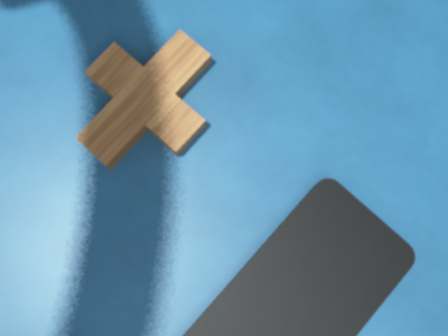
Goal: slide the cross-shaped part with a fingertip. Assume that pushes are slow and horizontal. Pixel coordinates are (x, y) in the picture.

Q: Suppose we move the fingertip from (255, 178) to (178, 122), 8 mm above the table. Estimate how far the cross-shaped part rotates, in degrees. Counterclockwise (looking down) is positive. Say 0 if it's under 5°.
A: 0
